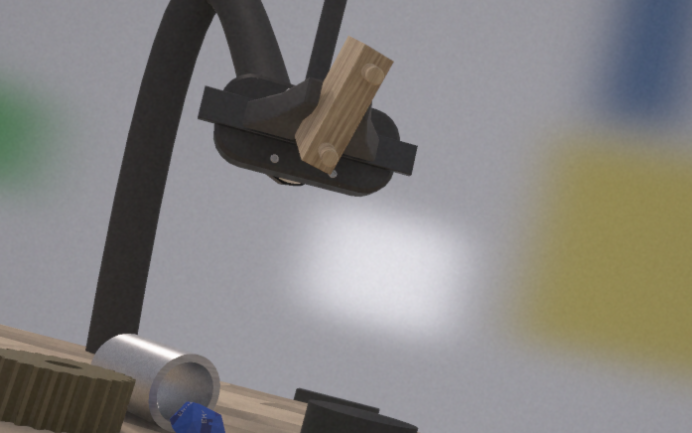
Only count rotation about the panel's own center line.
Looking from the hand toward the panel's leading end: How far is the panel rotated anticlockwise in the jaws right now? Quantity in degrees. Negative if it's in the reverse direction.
13
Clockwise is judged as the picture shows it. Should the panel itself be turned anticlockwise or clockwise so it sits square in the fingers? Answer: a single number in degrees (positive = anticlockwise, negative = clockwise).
13
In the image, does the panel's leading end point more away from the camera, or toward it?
Toward
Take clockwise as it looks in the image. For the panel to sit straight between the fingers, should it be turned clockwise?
No
